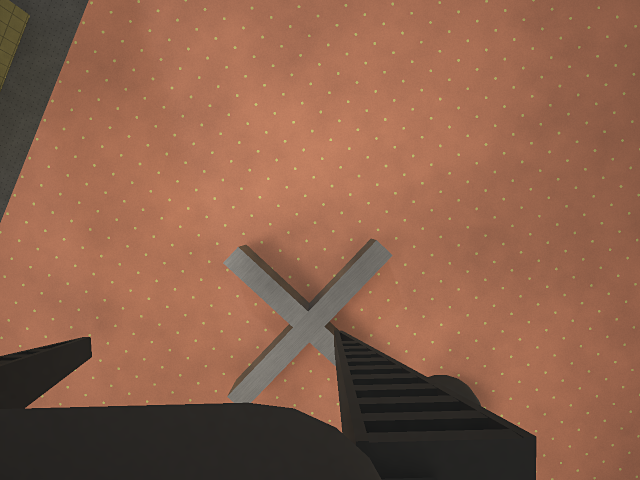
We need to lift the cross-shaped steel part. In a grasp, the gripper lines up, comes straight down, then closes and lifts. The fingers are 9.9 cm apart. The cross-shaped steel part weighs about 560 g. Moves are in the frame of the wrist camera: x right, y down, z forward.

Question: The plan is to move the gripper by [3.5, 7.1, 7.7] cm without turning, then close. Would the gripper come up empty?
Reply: Yes.

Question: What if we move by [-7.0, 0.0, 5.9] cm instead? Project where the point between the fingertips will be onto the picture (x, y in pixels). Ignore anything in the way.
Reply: [135, 308]

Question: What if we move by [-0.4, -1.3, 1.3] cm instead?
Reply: [213, 305]

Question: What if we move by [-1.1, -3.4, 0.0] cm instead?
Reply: [186, 261]

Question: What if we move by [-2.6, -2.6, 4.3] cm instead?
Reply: [196, 268]

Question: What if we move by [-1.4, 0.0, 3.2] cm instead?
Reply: [208, 321]

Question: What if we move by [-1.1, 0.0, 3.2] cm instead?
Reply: [215, 320]
